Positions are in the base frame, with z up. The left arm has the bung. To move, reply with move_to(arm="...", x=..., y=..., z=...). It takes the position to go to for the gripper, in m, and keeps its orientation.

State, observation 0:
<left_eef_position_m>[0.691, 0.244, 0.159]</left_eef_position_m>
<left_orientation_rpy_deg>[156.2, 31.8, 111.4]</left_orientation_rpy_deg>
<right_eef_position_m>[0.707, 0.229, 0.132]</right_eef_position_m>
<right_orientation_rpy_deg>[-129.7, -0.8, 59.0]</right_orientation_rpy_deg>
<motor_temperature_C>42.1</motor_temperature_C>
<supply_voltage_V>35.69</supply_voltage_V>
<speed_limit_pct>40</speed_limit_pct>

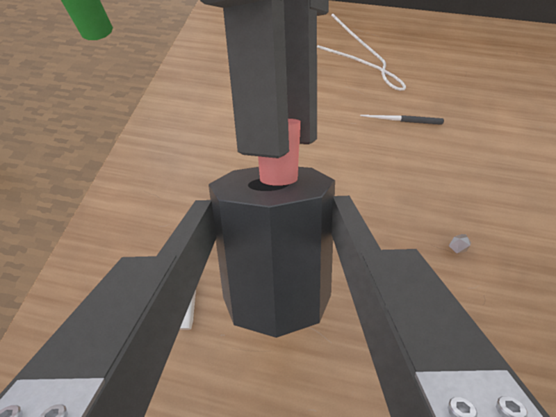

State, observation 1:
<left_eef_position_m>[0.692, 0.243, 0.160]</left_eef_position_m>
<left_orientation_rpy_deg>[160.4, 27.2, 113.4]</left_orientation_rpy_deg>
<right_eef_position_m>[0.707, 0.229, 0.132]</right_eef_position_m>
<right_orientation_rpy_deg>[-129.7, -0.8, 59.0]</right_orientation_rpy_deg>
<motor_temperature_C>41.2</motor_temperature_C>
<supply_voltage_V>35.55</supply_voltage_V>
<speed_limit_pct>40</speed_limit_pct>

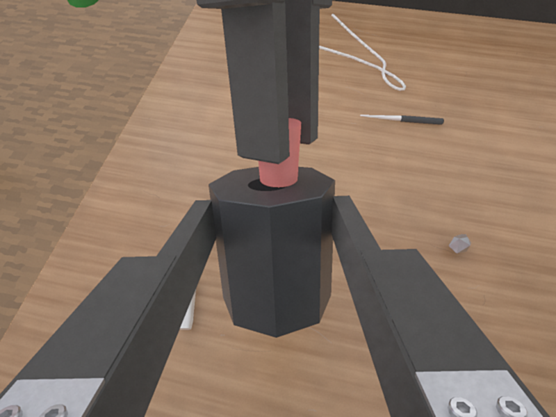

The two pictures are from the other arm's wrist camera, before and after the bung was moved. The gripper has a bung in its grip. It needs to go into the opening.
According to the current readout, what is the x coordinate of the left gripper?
0.692 m
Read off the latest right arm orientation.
[-129.7, -0.8, 59.0]
